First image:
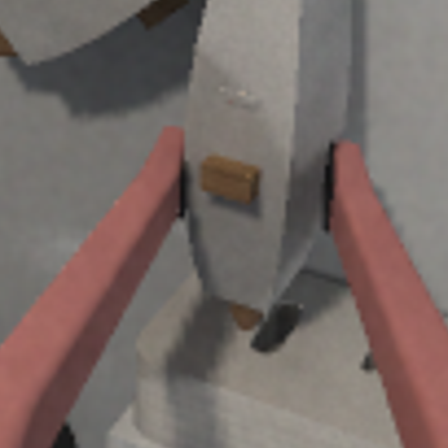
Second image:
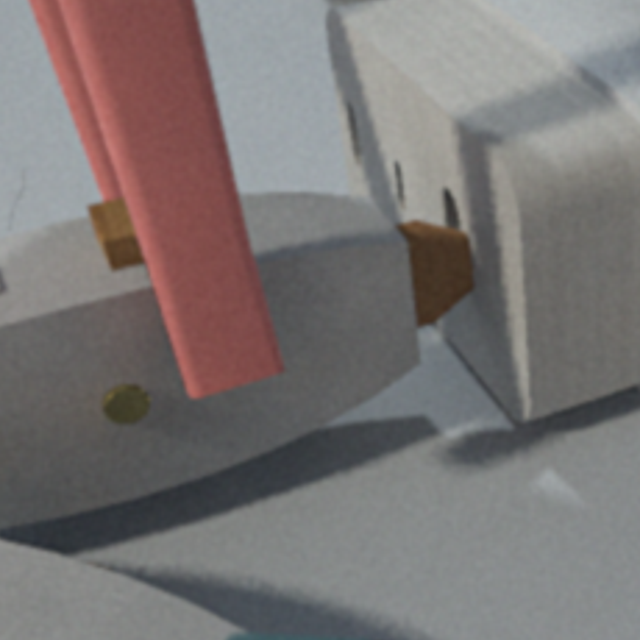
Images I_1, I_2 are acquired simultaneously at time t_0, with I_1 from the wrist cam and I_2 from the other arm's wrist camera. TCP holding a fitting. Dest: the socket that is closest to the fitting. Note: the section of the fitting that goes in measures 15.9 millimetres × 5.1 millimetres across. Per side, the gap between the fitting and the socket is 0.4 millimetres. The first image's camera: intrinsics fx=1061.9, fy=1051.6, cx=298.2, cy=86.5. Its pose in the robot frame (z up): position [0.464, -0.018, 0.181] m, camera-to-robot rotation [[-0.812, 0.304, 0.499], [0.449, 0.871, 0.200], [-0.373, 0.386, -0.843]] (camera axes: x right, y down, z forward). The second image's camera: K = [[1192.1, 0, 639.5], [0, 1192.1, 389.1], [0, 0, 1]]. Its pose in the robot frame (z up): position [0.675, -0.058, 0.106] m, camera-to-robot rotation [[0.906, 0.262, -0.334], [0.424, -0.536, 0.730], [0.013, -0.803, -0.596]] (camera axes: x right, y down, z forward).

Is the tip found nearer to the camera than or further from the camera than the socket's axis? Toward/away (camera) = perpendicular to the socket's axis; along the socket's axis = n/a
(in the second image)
nearer

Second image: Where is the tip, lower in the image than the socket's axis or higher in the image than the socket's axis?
lower

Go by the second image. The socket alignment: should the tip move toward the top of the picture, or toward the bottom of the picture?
up

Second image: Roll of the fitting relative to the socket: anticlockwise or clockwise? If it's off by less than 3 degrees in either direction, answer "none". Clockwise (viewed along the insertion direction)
none

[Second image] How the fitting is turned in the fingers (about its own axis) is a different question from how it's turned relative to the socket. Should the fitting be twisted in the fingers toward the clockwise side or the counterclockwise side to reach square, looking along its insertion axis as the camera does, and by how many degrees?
the counterclockwise side, 22 degrees

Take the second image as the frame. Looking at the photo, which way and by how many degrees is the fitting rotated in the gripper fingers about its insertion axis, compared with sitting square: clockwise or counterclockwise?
clockwise, 22°
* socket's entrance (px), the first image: [276, 327]
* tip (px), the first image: [252, 318]
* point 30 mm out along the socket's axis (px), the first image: [289, 202]
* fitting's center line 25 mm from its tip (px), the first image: [260, 216]
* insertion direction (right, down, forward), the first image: [-0.09, 0.89, 0.45]
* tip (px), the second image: [468, 261]
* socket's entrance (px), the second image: [453, 244]
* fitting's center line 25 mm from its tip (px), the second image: [290, 309]
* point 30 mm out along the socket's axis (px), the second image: [242, 299]
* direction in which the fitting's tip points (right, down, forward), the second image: [0.86, -0.29, 0.41]
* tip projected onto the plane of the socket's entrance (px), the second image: [469, 260]
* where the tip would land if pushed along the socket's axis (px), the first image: [251, 318]

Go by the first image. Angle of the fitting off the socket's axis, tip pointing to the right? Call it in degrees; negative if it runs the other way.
0

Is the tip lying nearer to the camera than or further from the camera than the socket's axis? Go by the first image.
further
